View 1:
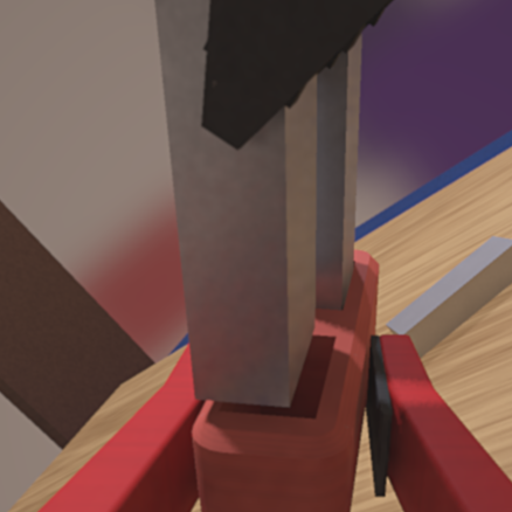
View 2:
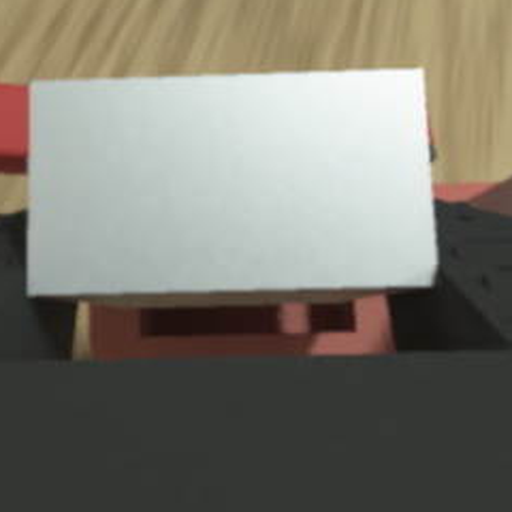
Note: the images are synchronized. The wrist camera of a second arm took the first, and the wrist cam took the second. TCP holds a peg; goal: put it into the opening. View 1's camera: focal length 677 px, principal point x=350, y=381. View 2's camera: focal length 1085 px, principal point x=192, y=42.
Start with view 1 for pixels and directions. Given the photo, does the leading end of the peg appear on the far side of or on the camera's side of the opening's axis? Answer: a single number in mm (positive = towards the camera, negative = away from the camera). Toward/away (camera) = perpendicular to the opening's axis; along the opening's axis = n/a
+1.3

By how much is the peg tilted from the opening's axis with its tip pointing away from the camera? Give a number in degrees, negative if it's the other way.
0

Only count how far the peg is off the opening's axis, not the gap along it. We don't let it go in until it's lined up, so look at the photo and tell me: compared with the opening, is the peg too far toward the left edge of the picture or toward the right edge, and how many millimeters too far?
Toward the left edge, 3.5 mm

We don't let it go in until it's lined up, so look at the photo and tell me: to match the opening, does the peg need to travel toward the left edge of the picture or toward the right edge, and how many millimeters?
Toward the right edge, 3.5 mm
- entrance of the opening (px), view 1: x=283, y=370
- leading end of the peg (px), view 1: x=260, y=359
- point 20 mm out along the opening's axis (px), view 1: x=280, y=251
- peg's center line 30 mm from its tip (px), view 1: x=253, y=164
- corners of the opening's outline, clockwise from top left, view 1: x=257, y=330, x=336, y=336, x=315, y=419, x=218, y=411
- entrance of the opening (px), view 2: x=246, y=274
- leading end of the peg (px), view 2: x=228, y=247
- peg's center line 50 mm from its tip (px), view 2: x=228, y=203
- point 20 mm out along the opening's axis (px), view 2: x=248, y=266
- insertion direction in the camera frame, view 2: [0.04, 0.25, 0.97]
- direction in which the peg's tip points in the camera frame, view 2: [0.03, 0.25, 0.97]
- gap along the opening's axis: 2.8 mm
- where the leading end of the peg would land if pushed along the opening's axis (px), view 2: x=229, y=248
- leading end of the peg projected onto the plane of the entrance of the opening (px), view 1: x=261, y=374

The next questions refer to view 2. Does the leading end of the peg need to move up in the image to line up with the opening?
no

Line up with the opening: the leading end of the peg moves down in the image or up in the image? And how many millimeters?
down, 3.1 mm
